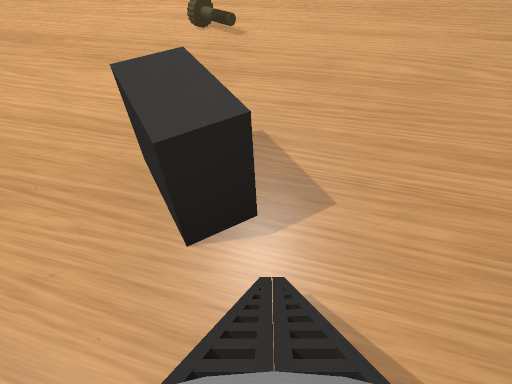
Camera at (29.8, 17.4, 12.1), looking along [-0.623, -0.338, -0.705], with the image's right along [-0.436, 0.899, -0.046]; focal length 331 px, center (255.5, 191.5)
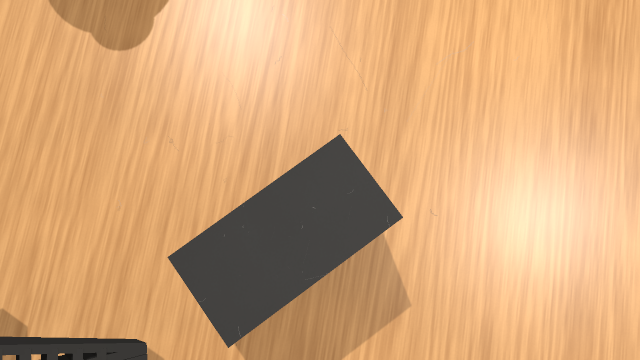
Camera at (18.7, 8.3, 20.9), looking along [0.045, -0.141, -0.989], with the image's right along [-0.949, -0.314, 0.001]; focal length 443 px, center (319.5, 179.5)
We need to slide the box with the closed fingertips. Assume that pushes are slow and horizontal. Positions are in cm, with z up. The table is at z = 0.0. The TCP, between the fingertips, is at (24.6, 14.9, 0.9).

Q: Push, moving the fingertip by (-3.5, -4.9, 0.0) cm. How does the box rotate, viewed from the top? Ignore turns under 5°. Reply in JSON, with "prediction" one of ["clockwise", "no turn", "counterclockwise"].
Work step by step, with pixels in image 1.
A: The push goes from (272, 299) to (208, 197).
In image 1, it goes mostly up.
The center of mass is at (184, 141). Projected to the push's height, it's at (192, 172).
The push's line passes through the center of mass.
Pushing up, through the center of mass, slides it with almost no turn.
Answer: {"prediction": "no turn"}
